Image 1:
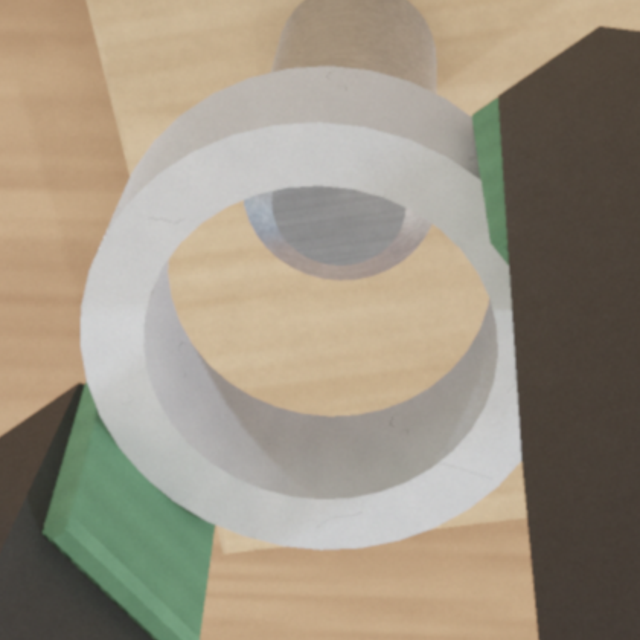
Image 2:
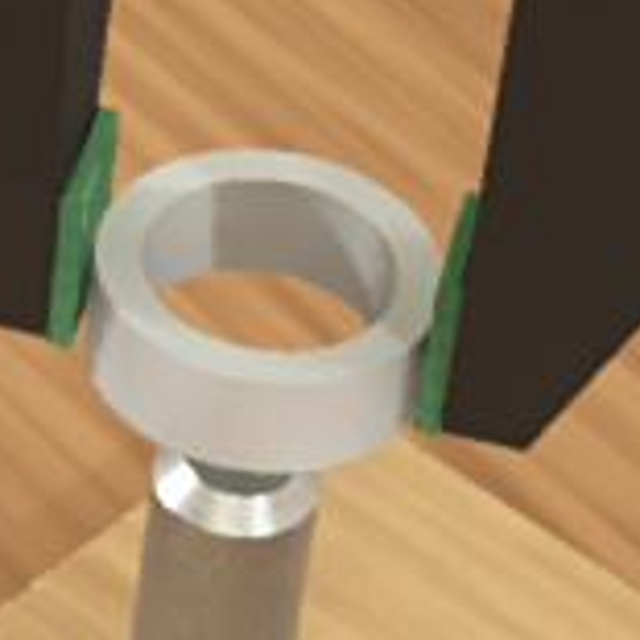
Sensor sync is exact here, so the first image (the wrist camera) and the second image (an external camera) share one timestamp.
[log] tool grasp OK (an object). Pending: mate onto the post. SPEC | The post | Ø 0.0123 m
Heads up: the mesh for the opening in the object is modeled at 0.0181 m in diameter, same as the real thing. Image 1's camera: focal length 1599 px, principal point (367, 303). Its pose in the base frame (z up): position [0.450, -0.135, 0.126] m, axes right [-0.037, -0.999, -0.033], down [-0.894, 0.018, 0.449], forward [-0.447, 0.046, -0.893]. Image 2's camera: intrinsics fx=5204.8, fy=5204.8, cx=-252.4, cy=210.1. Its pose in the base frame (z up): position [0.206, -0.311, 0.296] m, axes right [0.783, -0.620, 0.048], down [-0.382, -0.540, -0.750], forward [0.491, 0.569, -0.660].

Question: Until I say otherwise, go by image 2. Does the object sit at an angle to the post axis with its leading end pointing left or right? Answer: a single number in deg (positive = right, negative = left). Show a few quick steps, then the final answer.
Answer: Leading end at (255, 354)
10 mm back along its center line: (271, 250)
If it were straight, that would be at (271, 249)
The difference has a component of 0.1 px right
At about 14.43 px/mm, that's 0.1 / 14.43 = 0.0 mm
Its tail end leans asin(0.0 / 10) = 0° that way
So: 0

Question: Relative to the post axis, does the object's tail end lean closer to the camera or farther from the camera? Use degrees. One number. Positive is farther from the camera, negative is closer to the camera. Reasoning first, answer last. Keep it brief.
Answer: If it were straight, the object would be seen about 48° from end-on
It's seen about 48° from end-on
Its tail end leans 48 - 48 = 0°
So: 0
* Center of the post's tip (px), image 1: (338, 204)
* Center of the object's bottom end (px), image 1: (329, 276)
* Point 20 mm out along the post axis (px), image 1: (319, 361)
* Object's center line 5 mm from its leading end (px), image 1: (324, 317)
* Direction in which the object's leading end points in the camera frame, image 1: [0.03, -0.45, 0.89]
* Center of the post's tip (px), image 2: (240, 456)
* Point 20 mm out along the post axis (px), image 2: (272, 250)
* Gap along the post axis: 10.0 mm
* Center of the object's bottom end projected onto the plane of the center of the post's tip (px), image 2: (239, 456)
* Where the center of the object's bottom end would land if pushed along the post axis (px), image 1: (338, 204)
